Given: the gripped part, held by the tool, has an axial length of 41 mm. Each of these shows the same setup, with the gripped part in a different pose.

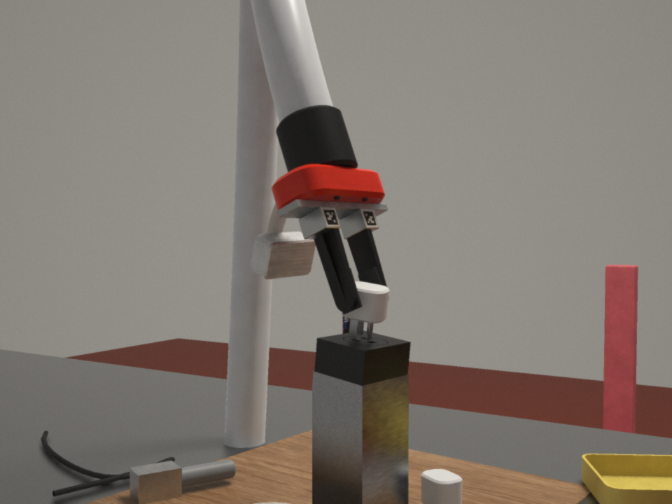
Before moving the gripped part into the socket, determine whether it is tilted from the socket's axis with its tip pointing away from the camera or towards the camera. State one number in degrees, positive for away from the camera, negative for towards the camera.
5.4
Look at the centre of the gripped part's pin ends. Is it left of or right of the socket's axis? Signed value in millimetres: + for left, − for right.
2.9
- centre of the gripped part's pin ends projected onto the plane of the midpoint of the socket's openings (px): (361, 339)
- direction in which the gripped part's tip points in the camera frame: [-0.09, 0.98, 0.20]

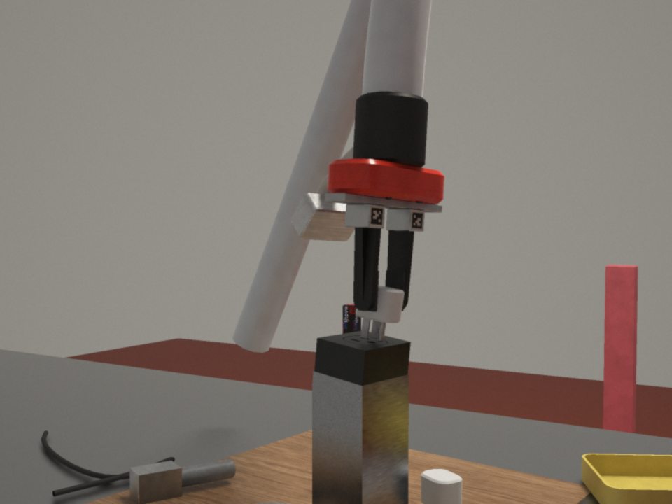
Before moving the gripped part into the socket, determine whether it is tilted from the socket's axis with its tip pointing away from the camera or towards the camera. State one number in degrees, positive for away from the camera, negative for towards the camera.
-4.2
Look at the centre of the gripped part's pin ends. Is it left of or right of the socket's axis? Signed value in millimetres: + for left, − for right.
-6.8
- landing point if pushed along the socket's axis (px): (374, 342)
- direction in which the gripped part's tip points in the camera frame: [-0.15, 0.99, 0.04]

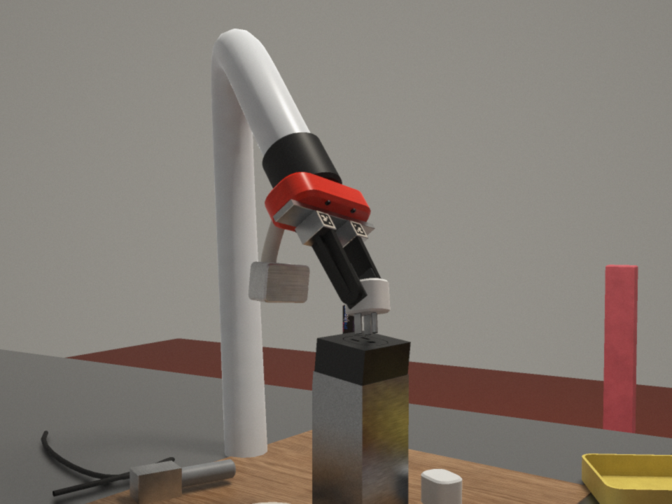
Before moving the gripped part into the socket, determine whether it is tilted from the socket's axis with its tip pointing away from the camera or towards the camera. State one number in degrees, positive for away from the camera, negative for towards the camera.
-17.6
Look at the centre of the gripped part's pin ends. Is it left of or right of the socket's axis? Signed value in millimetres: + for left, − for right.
-2.2
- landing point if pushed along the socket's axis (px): (368, 340)
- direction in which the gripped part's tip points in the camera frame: [0.04, 0.98, -0.20]

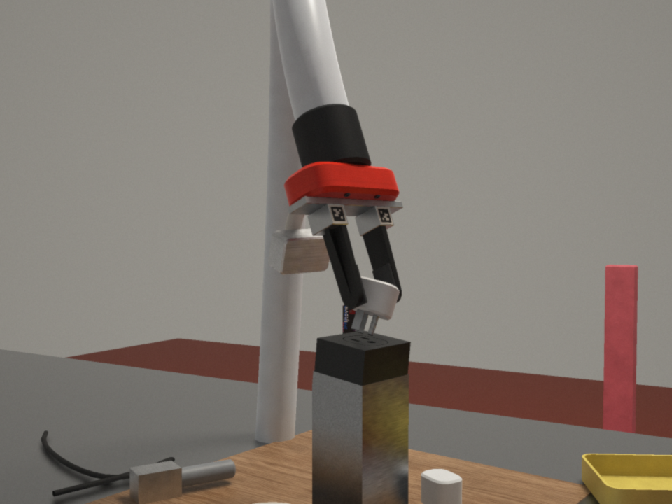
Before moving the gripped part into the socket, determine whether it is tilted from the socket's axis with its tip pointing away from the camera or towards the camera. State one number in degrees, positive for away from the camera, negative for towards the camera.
-17.4
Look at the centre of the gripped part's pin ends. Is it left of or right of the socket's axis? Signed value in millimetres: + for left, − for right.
2.3
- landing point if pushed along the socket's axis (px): (362, 340)
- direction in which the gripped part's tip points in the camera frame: [-0.31, 0.93, -0.18]

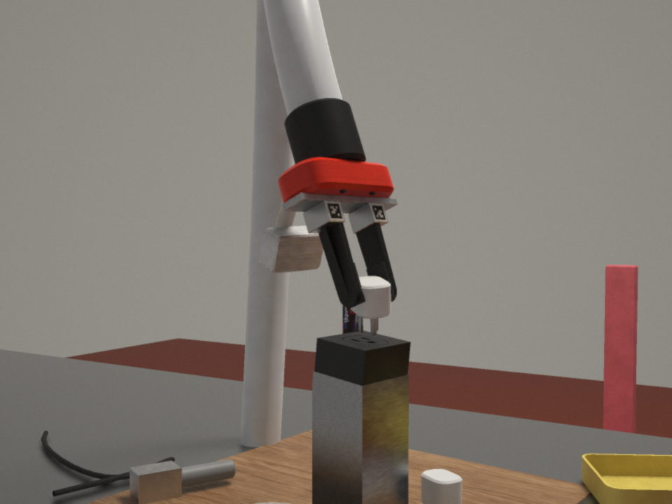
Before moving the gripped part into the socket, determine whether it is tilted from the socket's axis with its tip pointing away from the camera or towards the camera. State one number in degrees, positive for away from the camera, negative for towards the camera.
6.8
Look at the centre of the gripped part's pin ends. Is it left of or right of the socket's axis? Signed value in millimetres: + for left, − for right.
-3.7
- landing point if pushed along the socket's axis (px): (370, 341)
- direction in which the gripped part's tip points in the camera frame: [0.02, 0.98, 0.22]

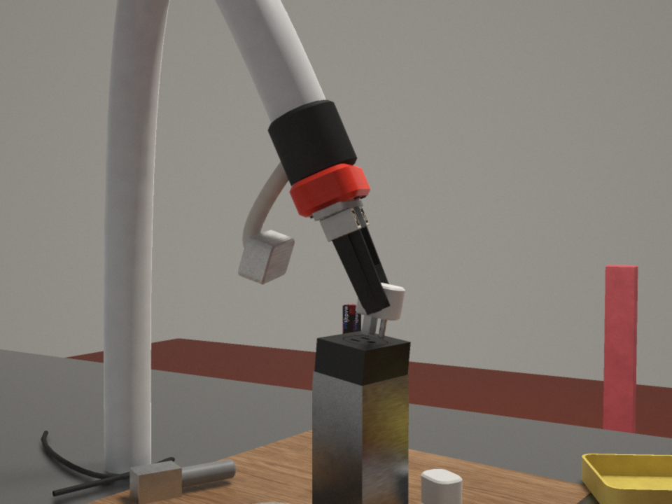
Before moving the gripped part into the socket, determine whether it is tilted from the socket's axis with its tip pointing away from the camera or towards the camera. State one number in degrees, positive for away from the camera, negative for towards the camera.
-2.8
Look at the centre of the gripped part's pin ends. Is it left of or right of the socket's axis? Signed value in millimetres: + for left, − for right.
-6.3
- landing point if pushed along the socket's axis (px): (373, 340)
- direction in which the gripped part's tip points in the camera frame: [-0.17, 0.98, 0.06]

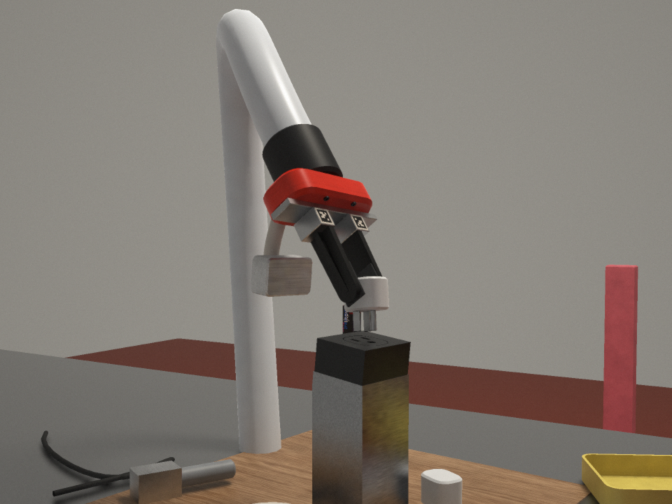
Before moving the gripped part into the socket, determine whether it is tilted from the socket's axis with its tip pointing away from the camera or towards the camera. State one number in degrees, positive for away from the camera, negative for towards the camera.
-13.4
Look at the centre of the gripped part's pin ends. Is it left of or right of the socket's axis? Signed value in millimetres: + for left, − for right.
-1.2
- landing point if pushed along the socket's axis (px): (367, 340)
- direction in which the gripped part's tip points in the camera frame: [0.04, 0.99, -0.13]

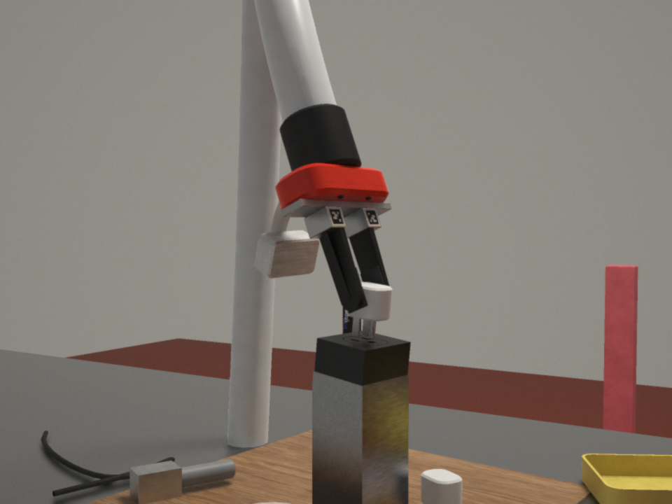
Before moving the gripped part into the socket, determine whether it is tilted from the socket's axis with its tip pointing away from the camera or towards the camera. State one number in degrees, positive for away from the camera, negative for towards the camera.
0.0
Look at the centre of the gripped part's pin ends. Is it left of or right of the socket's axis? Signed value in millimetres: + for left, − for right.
0.0
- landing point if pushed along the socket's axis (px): (365, 340)
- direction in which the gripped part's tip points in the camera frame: [-0.08, 0.99, 0.11]
